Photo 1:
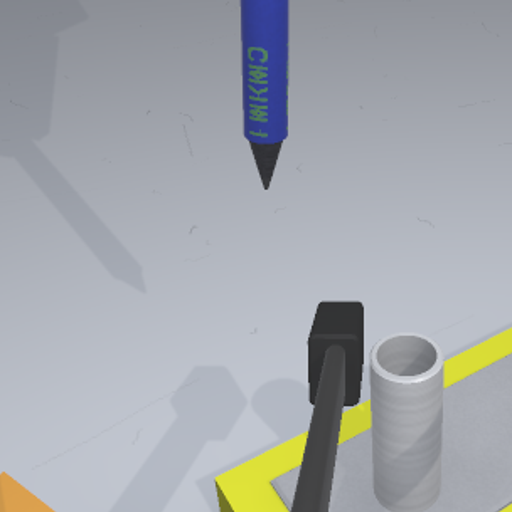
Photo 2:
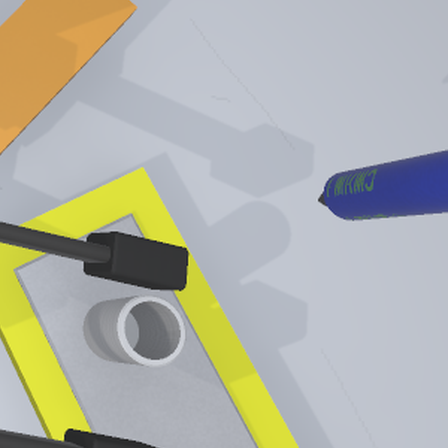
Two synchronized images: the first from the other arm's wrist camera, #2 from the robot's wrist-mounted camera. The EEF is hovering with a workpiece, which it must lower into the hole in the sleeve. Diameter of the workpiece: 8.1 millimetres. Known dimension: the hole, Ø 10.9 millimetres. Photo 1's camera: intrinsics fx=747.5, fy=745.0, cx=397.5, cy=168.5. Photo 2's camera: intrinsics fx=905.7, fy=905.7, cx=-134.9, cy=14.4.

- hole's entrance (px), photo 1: [406, 355]
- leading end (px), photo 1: [266, 188]
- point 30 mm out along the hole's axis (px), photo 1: [406, 211]
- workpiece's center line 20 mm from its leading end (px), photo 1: [265, 93]
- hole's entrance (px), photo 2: [152, 330]
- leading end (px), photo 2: [320, 200]
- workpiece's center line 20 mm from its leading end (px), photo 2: [370, 192]
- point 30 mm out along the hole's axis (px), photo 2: [202, 329]
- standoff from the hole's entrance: 23 mm
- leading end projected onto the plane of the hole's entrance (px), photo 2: [270, 215]
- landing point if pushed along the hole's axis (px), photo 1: [276, 285]

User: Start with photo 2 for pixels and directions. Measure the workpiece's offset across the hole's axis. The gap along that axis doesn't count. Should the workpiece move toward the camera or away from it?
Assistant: toward

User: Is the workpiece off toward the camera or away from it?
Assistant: away

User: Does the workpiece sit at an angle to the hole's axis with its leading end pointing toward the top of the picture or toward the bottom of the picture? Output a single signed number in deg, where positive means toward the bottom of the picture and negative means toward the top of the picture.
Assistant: -4

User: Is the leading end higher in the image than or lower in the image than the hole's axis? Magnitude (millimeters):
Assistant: 17 mm higher

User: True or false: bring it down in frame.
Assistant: True

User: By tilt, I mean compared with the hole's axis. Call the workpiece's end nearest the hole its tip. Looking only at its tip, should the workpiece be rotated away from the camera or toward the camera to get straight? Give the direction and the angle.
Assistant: Toward the camera, 4°

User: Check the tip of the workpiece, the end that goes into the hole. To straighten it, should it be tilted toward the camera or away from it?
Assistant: Toward the camera
